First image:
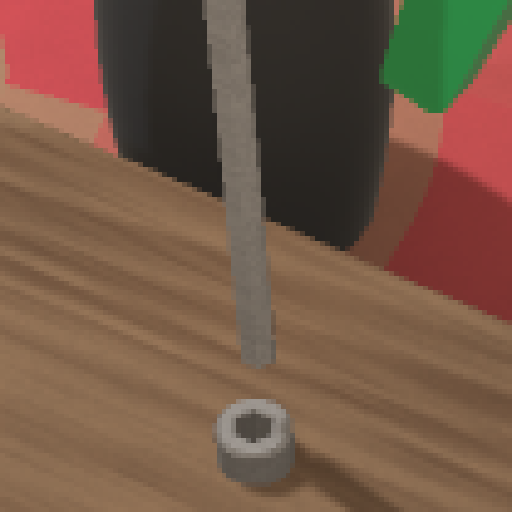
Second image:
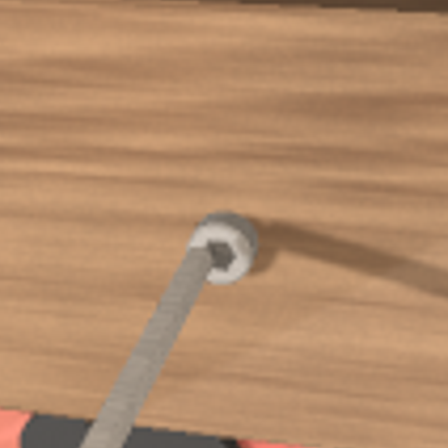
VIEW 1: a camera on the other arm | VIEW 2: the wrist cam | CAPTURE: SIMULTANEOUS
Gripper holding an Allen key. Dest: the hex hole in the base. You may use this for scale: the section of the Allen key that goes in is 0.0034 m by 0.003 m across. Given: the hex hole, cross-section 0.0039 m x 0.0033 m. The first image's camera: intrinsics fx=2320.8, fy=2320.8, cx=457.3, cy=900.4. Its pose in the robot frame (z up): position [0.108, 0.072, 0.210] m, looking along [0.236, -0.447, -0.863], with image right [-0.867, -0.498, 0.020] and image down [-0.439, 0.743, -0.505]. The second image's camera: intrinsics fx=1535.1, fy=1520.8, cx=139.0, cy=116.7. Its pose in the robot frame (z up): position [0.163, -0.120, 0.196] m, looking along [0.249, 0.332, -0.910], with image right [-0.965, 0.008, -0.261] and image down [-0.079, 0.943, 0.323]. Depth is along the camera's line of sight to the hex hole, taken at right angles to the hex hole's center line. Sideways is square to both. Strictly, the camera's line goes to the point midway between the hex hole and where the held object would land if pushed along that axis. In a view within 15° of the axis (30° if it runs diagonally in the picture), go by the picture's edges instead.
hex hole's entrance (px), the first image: (253, 425)
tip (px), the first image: (258, 356)
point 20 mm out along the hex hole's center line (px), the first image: (240, 267)
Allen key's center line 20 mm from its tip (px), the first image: (242, 192)
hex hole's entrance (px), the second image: (218, 255)
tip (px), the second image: (199, 259)
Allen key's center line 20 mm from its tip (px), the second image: (152, 349)
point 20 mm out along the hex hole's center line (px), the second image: (175, 337)
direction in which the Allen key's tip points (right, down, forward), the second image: [0.26, -0.35, 0.90]
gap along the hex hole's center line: 0.7 cm
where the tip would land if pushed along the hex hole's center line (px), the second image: (213, 235)
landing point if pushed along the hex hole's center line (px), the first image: (262, 405)
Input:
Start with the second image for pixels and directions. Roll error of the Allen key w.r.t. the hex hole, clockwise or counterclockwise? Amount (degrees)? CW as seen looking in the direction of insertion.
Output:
Hard to tell from this view: somewhere between 15° clockwise and 18° counterclockwise. A closer look or another angle would help.
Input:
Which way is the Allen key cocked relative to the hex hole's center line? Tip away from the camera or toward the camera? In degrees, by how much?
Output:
1° toward
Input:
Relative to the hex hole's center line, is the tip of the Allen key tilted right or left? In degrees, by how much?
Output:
1° left
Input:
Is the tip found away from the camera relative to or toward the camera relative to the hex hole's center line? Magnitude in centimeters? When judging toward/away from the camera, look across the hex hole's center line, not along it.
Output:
0.2 cm toward
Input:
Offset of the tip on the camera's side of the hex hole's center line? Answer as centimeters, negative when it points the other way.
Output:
0.2
